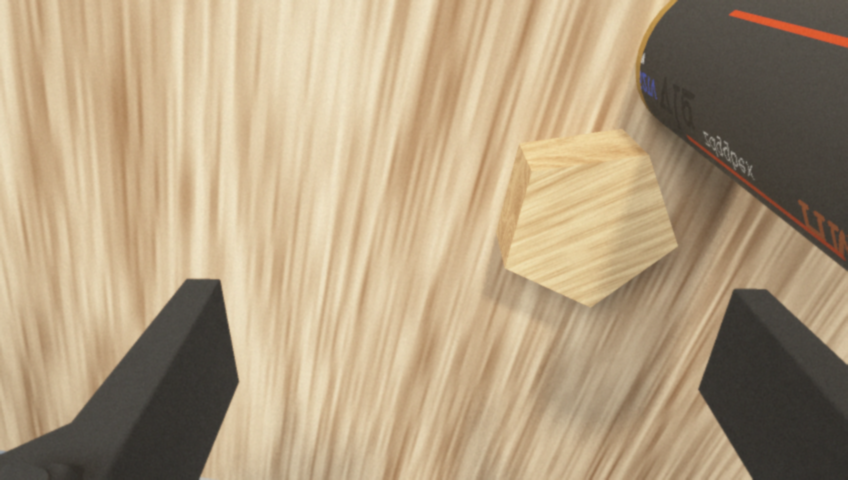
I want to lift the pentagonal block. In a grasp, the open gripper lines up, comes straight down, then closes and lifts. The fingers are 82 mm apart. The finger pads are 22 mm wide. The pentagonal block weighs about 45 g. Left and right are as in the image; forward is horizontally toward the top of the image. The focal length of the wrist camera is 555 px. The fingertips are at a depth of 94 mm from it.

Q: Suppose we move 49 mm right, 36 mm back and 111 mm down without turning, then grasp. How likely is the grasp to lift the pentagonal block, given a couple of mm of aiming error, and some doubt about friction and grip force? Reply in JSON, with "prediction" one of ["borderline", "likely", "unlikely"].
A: {"prediction": "likely"}

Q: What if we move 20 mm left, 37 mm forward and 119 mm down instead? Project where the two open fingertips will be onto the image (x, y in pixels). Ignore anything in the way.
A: (261, 8) and (514, 15)
